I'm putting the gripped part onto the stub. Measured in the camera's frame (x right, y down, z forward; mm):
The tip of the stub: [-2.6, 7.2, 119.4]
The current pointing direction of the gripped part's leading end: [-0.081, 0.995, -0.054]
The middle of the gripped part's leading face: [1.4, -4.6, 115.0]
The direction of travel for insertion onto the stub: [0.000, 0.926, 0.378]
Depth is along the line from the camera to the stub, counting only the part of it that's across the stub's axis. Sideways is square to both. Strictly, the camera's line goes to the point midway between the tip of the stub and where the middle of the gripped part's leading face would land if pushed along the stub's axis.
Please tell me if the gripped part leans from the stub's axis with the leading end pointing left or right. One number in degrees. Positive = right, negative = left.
-5

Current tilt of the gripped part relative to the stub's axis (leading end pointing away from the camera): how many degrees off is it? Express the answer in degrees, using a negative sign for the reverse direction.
-25

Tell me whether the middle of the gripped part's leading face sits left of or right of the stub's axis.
right
